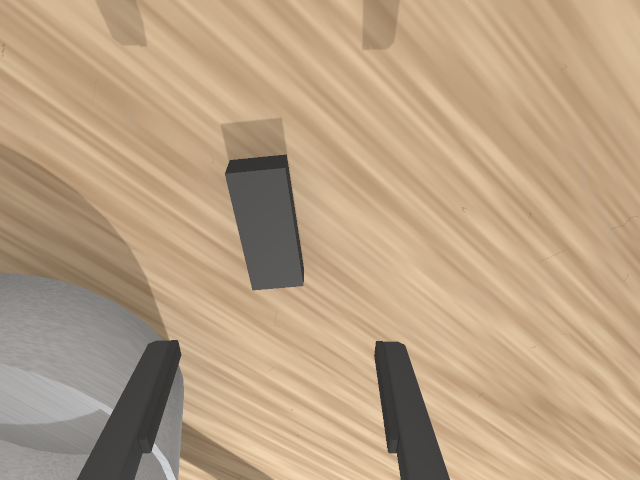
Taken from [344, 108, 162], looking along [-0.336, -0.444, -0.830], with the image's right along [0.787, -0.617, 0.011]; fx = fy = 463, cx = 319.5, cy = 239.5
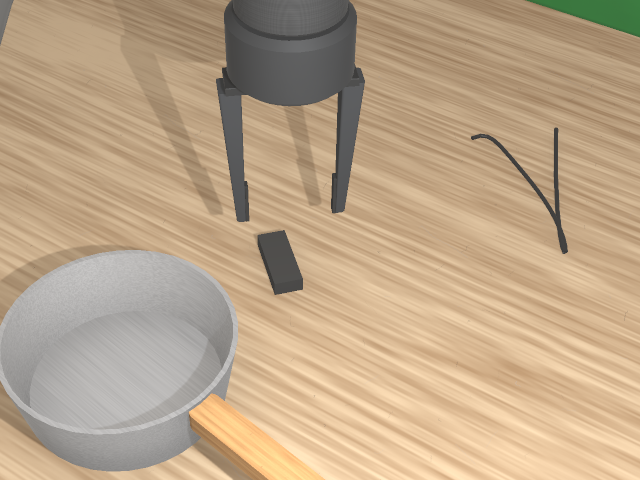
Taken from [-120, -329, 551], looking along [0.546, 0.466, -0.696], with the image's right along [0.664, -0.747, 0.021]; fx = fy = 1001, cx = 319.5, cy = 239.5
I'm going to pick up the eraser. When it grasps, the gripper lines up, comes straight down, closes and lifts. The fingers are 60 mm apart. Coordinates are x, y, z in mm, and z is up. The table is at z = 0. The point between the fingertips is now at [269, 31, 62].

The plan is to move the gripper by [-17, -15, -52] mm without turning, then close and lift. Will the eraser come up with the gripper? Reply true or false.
false

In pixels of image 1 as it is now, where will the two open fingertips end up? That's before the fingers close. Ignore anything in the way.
[208, 292] and [348, 293]
